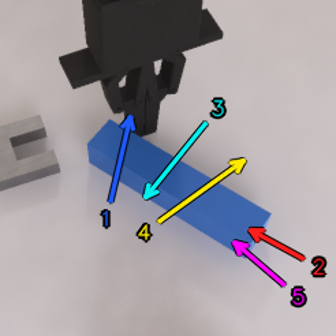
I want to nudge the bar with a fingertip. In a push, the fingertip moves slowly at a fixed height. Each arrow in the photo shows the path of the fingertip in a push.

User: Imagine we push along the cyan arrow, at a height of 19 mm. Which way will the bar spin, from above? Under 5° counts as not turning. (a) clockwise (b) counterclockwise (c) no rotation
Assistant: b
